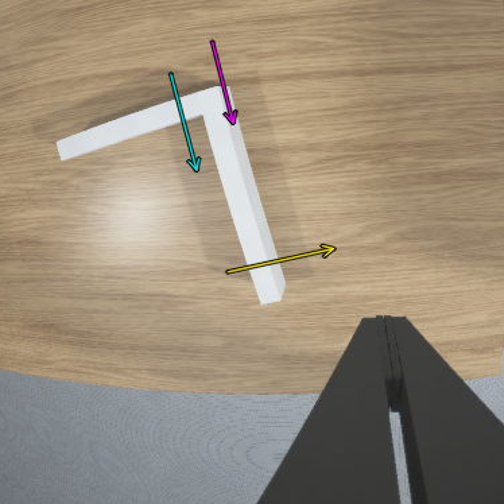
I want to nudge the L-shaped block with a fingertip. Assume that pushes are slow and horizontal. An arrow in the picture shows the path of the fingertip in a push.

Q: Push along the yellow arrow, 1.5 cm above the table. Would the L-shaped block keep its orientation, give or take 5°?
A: No.
